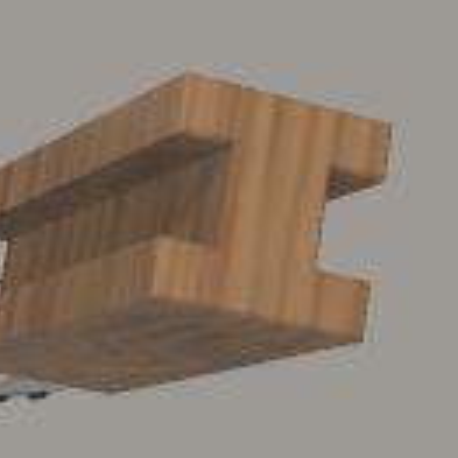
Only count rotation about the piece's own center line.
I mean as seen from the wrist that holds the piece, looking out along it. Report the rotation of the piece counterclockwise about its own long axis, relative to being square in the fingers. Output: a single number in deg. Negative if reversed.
+13
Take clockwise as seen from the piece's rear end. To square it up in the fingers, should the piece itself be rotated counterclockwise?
No
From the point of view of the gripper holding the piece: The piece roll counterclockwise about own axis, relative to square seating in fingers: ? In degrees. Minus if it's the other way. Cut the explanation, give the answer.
+13
